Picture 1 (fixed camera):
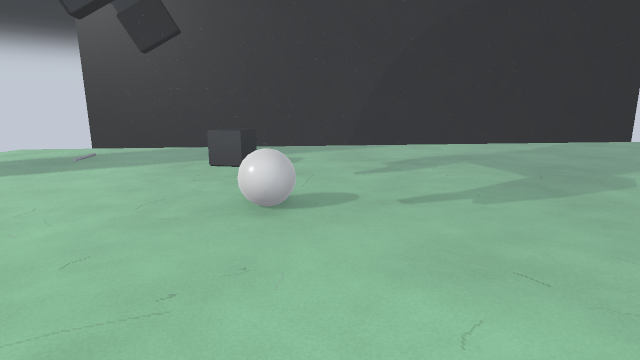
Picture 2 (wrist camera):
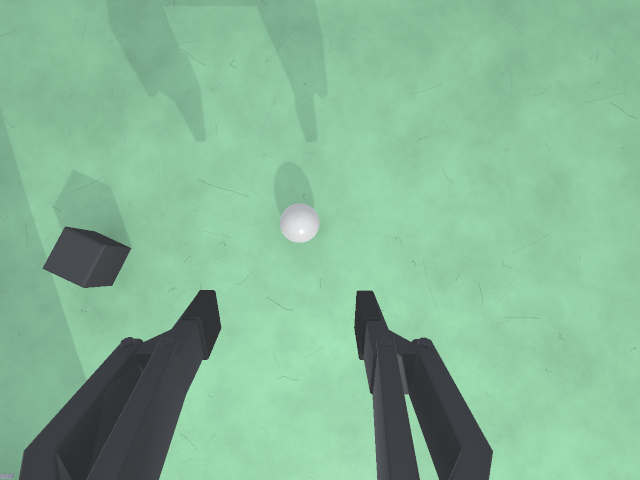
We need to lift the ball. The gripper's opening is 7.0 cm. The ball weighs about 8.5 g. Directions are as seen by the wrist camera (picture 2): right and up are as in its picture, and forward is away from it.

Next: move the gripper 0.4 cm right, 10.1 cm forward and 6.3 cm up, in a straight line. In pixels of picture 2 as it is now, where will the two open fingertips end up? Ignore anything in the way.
(262, 207) and (346, 207)

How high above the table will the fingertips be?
-0.6 cm

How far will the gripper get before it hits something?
About 10.4 cm
